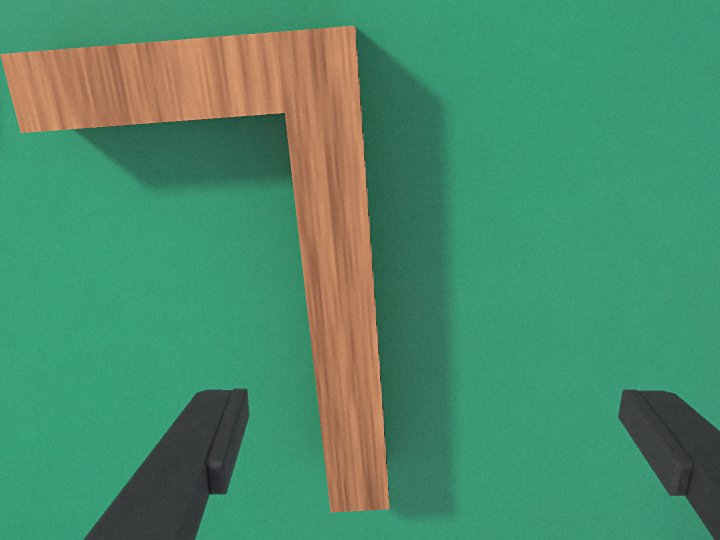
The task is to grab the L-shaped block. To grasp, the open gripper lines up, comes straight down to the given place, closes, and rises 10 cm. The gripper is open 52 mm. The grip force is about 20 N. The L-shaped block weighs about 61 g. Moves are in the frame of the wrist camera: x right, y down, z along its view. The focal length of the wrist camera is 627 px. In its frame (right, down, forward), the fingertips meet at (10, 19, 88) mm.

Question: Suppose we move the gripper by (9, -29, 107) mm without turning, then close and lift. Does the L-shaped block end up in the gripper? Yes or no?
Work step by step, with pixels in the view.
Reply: Open fingertips: (339, 237) and (506, 237)
Their height above the table: 3 mm
Way in: a finger hits the L-shaped block at (331, 266).
Answer: No
